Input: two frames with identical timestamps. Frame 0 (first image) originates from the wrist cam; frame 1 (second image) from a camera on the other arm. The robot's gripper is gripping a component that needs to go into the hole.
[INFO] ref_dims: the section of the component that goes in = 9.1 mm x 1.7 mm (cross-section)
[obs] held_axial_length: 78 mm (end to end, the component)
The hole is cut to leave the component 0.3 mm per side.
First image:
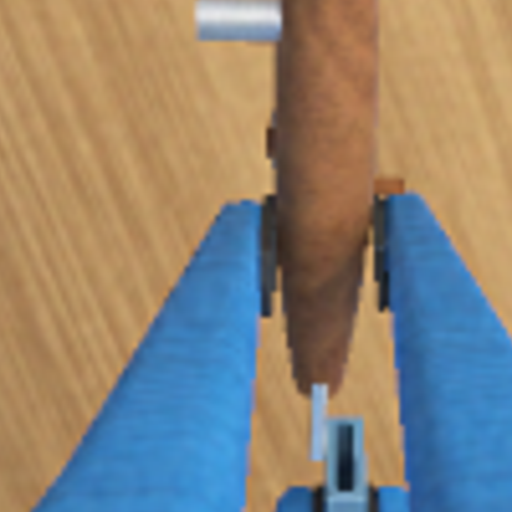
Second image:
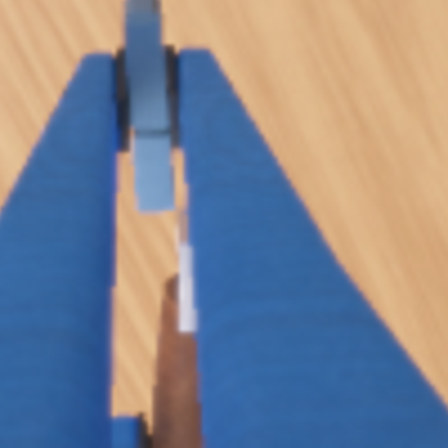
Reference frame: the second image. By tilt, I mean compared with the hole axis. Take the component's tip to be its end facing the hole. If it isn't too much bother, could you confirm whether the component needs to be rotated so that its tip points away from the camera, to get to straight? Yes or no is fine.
Yes
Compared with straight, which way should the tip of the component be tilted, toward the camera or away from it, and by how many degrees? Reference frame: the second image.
Away from the camera, 7°
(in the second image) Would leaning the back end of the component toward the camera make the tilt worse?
No
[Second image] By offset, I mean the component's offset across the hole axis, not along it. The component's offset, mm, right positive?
3.2 mm
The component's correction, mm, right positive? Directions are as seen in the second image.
-3.2 mm
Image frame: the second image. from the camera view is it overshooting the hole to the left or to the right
to the right
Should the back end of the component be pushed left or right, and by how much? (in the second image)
Right, 2°
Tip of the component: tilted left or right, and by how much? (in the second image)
Right by 2°
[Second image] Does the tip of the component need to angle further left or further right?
Further left
